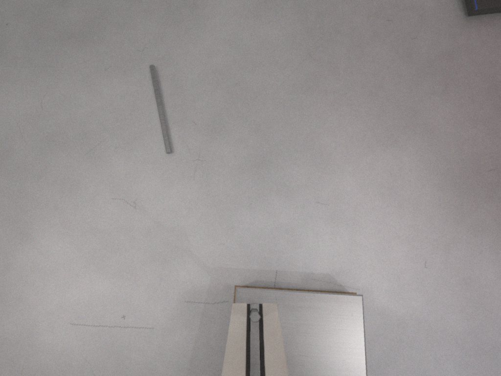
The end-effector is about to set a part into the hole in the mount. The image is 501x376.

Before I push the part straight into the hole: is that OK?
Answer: Not yet. Twist the part 3° clockwise, as seen from its tail end. Then push it straight in.
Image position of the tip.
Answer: (254, 312)
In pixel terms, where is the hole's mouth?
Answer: (254, 312)
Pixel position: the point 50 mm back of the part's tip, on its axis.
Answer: (255, 316)
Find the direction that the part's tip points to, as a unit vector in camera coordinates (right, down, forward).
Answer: [0.01, 0.34, 0.94]
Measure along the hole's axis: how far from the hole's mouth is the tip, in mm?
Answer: Unclear from nearly end-on: roughly 0 to 16 mm. A side view would settle it.
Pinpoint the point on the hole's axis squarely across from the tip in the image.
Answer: (254, 312)
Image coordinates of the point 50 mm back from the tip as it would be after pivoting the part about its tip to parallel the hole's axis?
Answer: (255, 316)
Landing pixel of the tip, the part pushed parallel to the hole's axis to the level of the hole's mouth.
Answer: (254, 312)
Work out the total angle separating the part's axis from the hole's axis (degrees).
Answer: 0°
